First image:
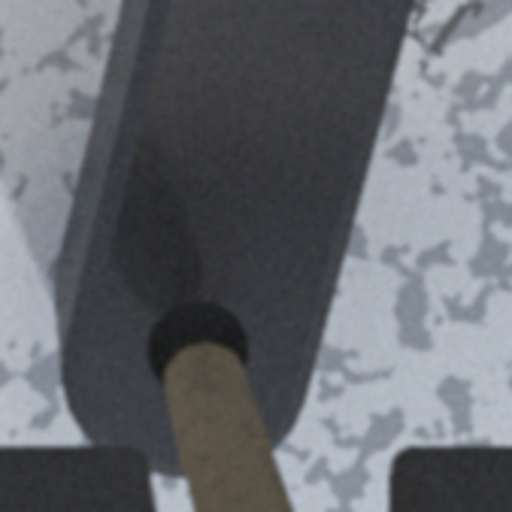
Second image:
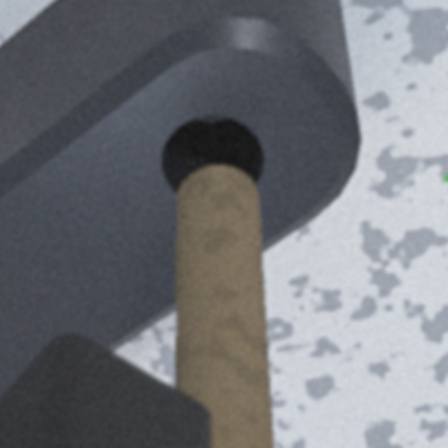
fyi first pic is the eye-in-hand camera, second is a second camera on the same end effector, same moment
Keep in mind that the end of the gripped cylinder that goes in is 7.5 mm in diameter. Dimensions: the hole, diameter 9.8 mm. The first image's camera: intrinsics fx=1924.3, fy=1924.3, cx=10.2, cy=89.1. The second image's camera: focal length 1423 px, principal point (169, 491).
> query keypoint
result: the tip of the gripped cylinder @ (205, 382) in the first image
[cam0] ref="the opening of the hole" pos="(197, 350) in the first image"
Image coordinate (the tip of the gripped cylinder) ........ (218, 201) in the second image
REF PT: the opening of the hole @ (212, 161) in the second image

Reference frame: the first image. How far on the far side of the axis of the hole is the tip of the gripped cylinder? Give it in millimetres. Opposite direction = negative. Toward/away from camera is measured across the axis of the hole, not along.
0.6

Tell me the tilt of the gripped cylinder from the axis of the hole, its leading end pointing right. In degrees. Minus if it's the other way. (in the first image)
0.2
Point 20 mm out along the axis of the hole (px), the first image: (220, 422)
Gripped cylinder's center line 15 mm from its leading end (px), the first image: (222, 442)
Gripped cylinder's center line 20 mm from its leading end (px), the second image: (221, 339)
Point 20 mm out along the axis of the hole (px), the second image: (214, 288)
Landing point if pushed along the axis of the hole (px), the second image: (217, 156)
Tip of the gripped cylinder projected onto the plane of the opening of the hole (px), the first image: (197, 357)

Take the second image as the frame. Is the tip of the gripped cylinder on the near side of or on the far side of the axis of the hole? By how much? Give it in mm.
0.5 mm to the near side
